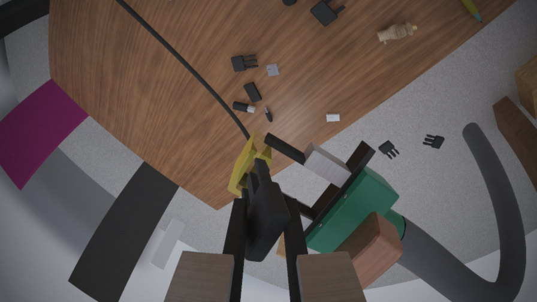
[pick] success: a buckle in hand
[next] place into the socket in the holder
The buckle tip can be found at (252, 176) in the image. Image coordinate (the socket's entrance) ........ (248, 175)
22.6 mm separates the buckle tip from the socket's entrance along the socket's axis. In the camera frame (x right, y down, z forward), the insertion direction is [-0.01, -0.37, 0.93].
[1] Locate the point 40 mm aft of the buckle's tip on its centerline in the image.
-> (263, 228)

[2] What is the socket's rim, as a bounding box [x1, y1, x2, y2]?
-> [234, 157, 263, 193]

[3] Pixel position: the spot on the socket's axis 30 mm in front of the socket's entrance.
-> (245, 200)

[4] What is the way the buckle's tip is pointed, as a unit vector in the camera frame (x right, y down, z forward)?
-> [-0.17, -0.46, 0.87]

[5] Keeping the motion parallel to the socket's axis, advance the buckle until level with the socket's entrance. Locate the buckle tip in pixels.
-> (254, 160)

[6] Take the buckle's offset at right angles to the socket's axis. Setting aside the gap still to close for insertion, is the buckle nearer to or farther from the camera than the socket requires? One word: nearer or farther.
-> nearer

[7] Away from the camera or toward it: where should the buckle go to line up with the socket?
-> Away from it

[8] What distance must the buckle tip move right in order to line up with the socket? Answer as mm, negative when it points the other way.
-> -3

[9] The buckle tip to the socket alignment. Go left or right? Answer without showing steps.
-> left

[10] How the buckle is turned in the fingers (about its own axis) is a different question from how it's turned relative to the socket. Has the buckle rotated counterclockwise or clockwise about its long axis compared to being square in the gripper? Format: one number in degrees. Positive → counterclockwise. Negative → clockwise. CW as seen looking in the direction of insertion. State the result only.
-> -22.7

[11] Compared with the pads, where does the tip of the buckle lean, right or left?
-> left

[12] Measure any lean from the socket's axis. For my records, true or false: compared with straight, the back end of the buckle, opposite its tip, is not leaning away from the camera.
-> False

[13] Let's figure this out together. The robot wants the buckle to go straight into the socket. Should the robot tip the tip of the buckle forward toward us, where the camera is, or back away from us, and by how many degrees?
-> Back away from us, 4.7 degrees.

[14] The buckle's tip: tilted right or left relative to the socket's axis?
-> left

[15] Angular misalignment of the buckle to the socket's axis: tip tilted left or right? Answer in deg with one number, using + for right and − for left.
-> -10.1

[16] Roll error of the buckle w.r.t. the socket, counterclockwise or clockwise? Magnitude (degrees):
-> counterclockwise, 7.8 degrees

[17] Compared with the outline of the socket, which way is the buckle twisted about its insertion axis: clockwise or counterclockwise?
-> It's twisted counterclockwise.
